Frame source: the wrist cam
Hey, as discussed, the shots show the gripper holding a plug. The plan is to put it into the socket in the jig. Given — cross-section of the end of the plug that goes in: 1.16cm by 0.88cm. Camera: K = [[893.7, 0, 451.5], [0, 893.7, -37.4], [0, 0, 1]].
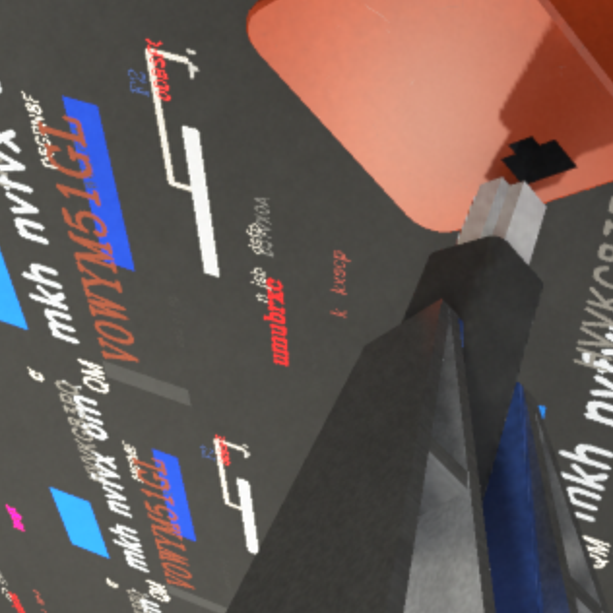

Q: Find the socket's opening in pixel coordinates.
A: (538, 163)

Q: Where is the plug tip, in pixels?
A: (509, 201)

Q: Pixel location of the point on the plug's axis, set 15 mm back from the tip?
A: (486, 269)

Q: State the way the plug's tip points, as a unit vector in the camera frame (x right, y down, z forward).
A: [0.31, -0.53, 0.79]

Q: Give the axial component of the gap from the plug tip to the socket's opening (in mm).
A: 3

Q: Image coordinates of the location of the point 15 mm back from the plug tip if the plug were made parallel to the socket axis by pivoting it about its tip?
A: (487, 268)

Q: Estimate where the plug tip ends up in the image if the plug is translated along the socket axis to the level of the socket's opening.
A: (513, 189)

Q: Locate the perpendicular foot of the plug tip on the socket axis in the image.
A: (535, 174)

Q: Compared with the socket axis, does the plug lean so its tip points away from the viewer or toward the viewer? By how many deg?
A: 1 deg toward

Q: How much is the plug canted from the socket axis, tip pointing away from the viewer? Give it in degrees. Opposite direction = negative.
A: -1

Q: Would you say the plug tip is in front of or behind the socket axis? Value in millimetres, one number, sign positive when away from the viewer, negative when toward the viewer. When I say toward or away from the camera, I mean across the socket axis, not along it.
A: 9

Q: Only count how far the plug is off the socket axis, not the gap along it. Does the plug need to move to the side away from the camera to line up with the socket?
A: No

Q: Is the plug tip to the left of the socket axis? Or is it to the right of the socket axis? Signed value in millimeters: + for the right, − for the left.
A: -3

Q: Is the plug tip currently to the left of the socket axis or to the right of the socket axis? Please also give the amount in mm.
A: 3 mm left
